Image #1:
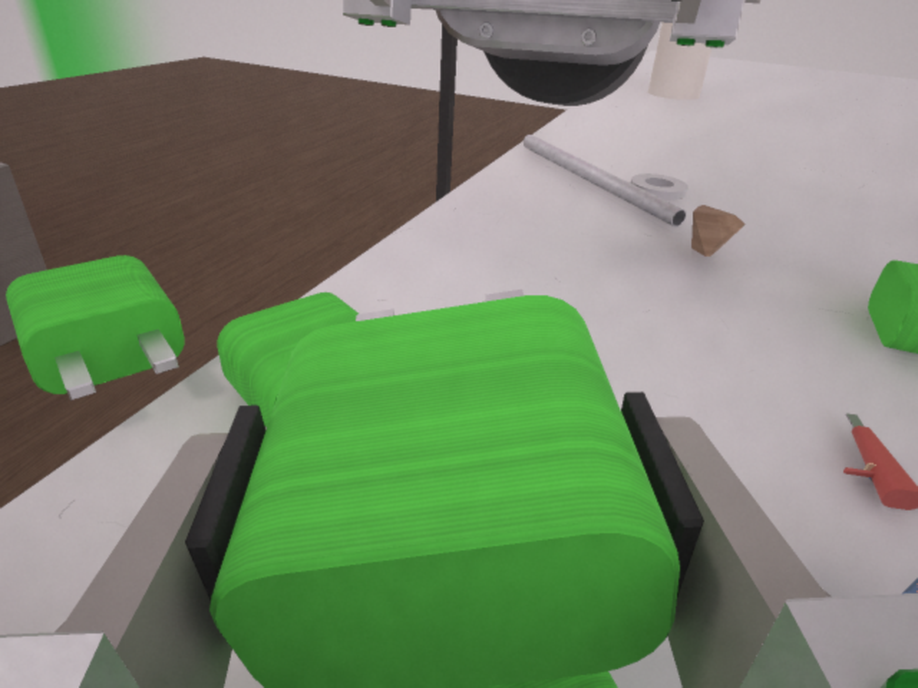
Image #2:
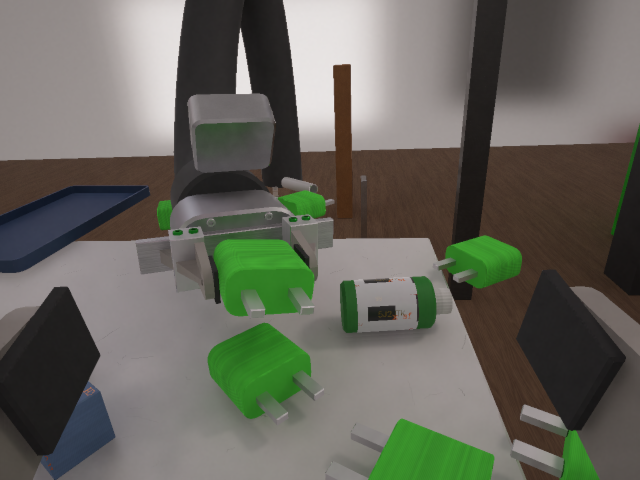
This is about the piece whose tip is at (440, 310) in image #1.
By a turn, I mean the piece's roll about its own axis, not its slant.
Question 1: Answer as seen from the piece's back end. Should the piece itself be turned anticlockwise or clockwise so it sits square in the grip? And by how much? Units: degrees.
clockwise, 8°
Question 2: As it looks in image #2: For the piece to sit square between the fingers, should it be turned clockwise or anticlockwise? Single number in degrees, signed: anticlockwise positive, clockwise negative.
8
